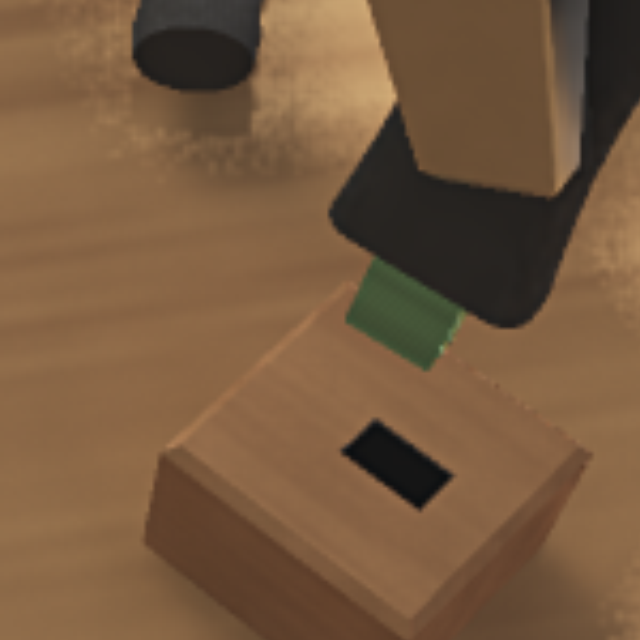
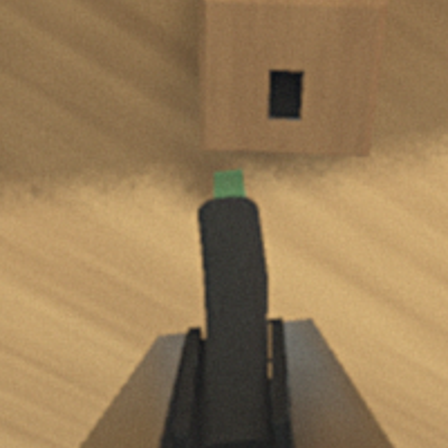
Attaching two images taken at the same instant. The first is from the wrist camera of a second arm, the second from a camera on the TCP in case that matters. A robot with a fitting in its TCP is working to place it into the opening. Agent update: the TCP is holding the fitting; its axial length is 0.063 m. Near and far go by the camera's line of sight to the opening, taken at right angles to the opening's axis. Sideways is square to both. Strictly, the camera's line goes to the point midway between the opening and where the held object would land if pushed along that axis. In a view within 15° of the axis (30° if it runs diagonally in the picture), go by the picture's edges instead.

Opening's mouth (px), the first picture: (397, 463)
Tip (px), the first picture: (396, 332)
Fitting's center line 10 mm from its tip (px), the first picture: (450, 226)
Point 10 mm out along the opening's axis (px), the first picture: (429, 382)
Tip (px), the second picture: (231, 191)
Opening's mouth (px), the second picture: (285, 95)
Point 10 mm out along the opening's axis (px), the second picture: (285, 144)
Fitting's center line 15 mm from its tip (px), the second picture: (236, 302)
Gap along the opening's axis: 20 mm
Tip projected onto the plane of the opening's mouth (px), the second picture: (238, 86)
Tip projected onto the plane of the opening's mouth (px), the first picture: (336, 503)

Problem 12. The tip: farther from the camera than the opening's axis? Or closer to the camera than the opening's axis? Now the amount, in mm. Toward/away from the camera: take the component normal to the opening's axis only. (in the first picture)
5 mm closer

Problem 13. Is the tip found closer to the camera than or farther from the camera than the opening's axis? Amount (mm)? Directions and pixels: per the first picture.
5 mm closer

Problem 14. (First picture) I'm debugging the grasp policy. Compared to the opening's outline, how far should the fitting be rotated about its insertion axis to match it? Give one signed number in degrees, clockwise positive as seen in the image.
8°

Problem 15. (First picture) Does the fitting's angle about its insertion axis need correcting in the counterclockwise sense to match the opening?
No.

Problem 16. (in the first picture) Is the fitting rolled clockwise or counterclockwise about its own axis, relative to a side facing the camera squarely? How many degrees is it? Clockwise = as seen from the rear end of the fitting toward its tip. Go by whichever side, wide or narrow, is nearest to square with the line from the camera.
9° clockwise

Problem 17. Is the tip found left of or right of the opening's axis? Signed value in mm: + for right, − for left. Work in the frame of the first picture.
-3

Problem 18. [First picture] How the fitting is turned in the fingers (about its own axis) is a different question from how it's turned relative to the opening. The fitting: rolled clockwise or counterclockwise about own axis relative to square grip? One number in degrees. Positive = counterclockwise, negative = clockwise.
0

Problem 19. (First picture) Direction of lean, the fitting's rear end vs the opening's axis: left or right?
Right

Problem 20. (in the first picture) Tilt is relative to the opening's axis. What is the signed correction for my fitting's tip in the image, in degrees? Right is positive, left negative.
5°
